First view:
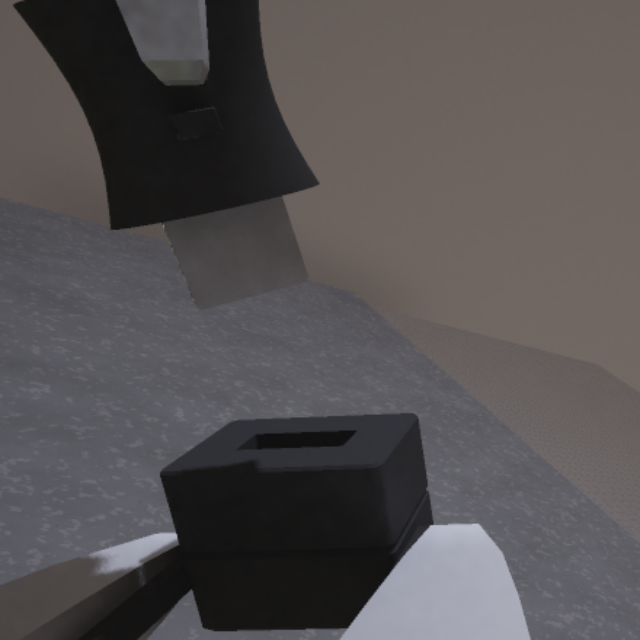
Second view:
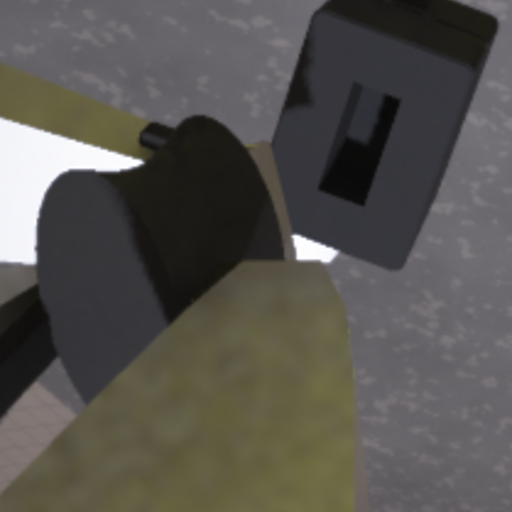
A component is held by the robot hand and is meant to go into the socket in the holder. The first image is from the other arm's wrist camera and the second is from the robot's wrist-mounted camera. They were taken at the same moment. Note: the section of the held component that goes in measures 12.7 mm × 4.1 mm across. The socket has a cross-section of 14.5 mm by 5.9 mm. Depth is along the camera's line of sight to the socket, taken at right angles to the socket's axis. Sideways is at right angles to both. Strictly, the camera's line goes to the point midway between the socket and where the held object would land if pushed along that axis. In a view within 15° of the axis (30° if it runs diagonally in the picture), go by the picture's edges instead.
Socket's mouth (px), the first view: (298, 439)
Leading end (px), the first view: (252, 292)
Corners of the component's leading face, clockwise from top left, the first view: (197, 304), (300, 276), (307, 281), (201, 310)
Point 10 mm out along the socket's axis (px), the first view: (283, 367)
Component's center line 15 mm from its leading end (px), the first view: (204, 160)
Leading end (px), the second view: (266, 202)
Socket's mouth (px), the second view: (358, 145)
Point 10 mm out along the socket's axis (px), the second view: (337, 176)
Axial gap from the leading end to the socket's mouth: 20.5 mm
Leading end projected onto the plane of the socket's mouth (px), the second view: (319, 135)
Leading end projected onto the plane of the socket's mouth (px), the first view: (287, 452)
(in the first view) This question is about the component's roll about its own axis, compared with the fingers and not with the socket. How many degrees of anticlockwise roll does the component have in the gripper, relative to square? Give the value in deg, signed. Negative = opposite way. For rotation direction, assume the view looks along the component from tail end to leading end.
+9
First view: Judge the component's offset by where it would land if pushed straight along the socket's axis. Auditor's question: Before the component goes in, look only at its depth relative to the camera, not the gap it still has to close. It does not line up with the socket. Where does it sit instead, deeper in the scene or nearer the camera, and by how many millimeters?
Nearer the camera, 4.4 mm
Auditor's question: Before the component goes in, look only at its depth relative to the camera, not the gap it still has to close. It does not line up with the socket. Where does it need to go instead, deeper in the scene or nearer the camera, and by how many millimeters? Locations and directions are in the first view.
Deeper in the scene, 4.4 mm
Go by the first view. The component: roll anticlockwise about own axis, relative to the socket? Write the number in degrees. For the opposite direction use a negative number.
+34
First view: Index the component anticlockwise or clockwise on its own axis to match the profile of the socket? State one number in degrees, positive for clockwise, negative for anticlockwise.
+34
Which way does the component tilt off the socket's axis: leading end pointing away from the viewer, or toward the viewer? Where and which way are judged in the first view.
Away
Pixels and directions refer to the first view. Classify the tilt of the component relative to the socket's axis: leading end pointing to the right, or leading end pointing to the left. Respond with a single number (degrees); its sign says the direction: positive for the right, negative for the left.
+8
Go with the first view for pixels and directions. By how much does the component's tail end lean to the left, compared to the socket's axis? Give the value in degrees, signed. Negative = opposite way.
+8
